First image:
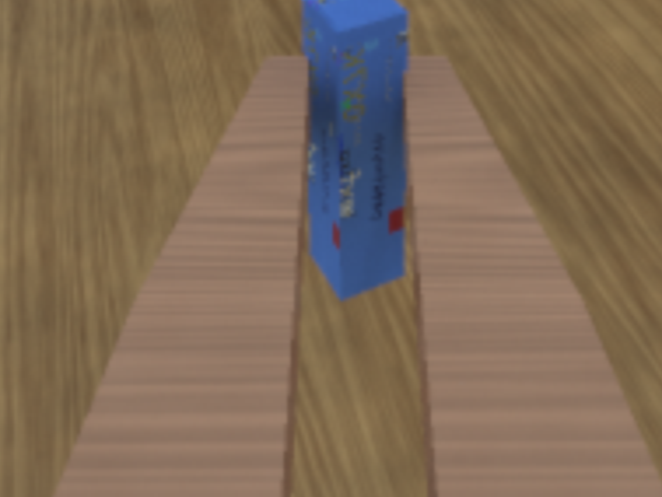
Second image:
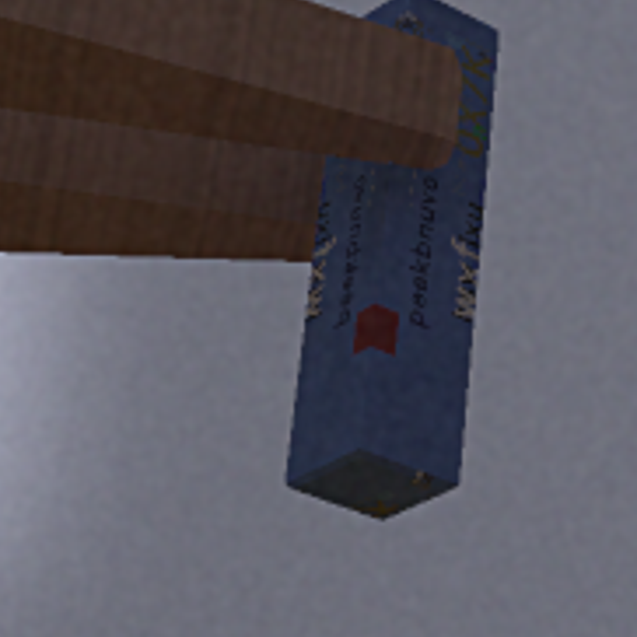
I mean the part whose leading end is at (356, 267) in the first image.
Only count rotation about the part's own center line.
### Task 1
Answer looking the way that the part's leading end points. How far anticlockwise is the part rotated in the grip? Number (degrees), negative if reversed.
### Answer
+27
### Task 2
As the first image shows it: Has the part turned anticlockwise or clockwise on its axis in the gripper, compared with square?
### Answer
Anticlockwise
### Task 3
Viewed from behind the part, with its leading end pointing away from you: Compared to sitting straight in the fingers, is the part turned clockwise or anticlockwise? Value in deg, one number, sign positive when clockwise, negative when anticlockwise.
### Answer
-27
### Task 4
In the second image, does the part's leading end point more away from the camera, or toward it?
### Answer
Toward
